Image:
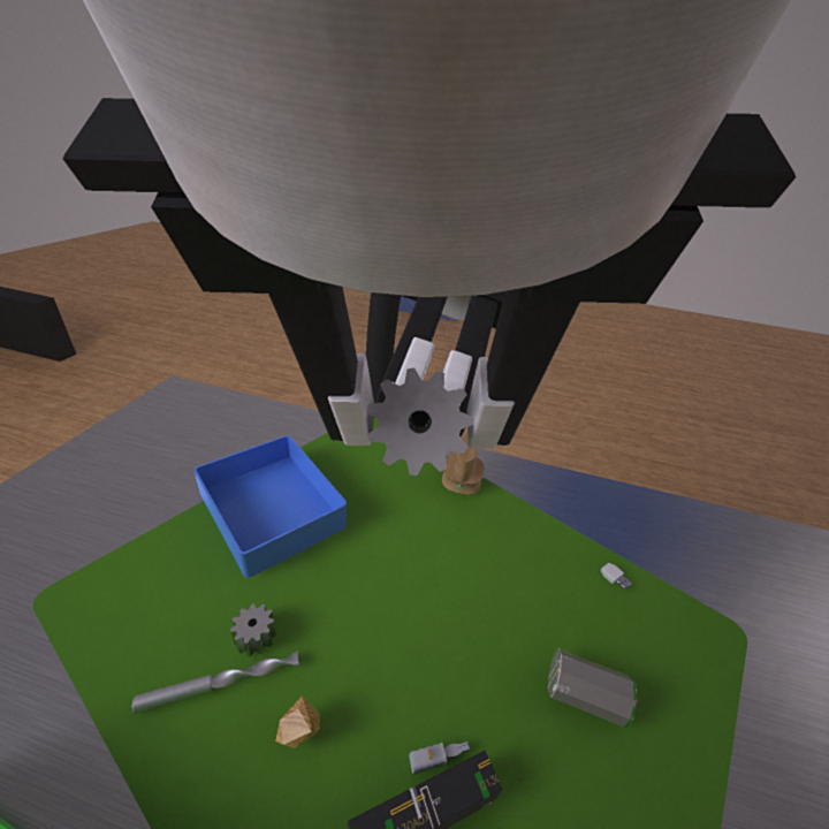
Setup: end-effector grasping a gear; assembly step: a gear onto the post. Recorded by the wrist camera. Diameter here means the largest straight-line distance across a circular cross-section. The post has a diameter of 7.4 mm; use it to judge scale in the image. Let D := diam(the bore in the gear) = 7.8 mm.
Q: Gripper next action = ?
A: It's lined up and straight, so slide it straight on.
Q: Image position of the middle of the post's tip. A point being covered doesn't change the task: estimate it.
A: [420, 417]
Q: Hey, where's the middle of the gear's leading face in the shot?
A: [420, 417]
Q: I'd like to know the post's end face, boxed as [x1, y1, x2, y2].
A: [411, 409, 428, 425]
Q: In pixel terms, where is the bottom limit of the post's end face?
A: [420, 425]
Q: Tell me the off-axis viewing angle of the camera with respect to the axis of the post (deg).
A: 3°
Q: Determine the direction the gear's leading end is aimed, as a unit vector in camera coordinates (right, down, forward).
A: [0.01, -0.05, 1.00]
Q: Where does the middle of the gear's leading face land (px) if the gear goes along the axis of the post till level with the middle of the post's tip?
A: [420, 417]
